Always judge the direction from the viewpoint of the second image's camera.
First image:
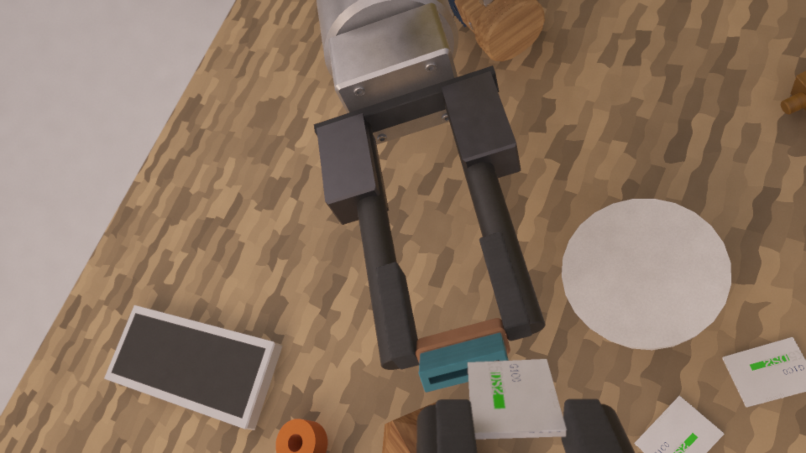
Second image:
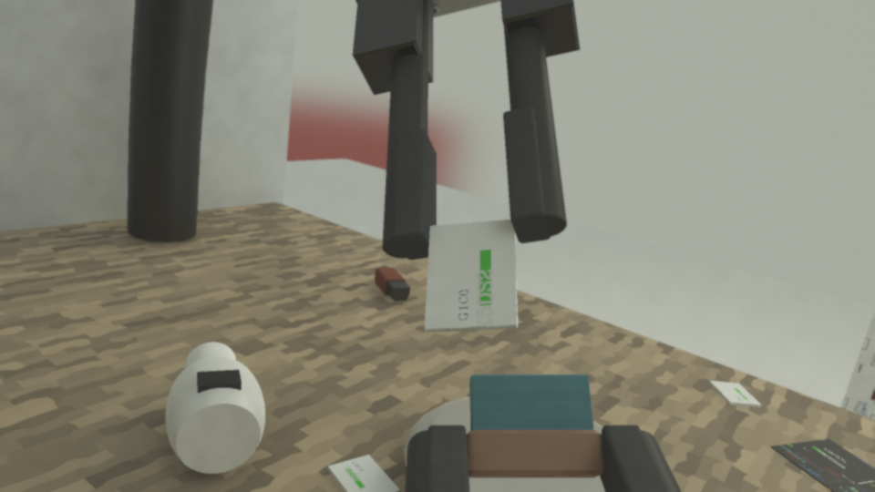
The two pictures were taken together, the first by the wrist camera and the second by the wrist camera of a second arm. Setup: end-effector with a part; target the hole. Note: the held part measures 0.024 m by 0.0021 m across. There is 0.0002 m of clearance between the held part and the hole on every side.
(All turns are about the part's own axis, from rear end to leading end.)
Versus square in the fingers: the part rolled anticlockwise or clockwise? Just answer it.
Clockwise
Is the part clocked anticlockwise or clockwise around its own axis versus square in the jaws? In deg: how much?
4° clockwise
